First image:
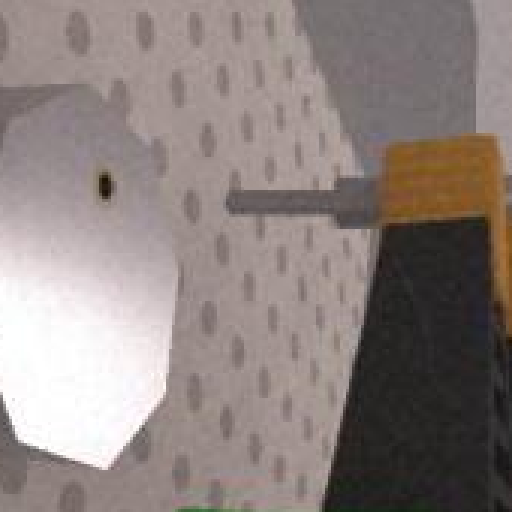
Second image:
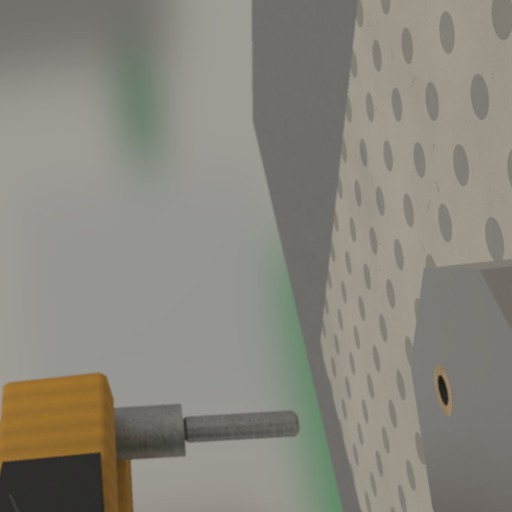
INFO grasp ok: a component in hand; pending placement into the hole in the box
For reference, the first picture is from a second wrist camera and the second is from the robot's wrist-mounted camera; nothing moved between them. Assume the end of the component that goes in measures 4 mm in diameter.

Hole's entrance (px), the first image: (105, 186)
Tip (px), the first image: (227, 202)
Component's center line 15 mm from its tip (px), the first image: (320, 202)
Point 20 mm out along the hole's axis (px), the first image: (212, 183)
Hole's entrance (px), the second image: (443, 390)
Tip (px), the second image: (297, 423)
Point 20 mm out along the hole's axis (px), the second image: (313, 401)
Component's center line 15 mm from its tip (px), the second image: (201, 428)
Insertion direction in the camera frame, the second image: [0.99, -0.12, -0.11]
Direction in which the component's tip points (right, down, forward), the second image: [1.00, -0.08, -0.06]
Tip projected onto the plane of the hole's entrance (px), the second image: (450, 409)
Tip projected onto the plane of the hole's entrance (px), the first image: (101, 204)
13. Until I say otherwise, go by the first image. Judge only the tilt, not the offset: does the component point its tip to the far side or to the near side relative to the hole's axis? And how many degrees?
3° to the near side
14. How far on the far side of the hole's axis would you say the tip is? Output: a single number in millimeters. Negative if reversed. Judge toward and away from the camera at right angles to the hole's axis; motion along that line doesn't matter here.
-1.7
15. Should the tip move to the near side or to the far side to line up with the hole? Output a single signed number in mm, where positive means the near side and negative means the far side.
-1.7
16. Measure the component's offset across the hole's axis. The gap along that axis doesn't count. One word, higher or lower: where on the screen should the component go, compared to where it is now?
higher
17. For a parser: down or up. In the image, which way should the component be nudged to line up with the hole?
up
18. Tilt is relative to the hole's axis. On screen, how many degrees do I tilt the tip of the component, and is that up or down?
3°, down
